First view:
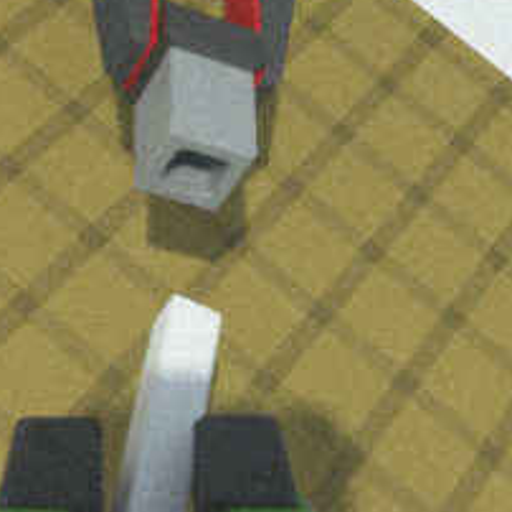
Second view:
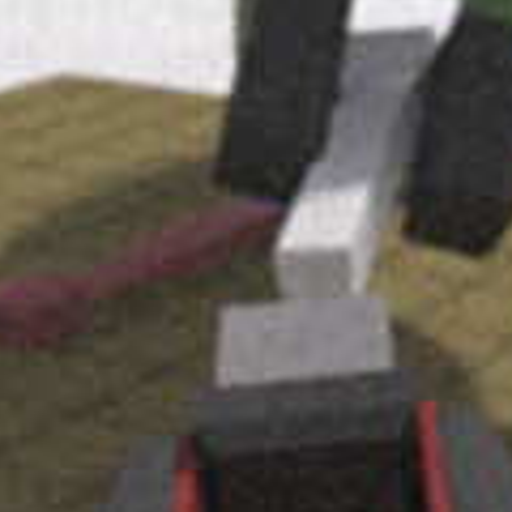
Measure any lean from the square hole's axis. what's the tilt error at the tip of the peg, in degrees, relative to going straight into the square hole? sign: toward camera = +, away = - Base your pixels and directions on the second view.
-6°
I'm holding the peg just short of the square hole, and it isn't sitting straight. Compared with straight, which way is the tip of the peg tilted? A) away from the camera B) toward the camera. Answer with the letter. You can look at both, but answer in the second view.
A
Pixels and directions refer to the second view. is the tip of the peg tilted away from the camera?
yes
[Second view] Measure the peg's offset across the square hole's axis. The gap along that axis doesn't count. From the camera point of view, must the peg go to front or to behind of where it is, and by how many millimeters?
To front, 2 mm
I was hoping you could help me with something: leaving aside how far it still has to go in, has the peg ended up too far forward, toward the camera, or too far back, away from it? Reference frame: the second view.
back
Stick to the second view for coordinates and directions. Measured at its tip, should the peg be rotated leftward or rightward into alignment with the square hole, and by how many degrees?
Rightward, 11°
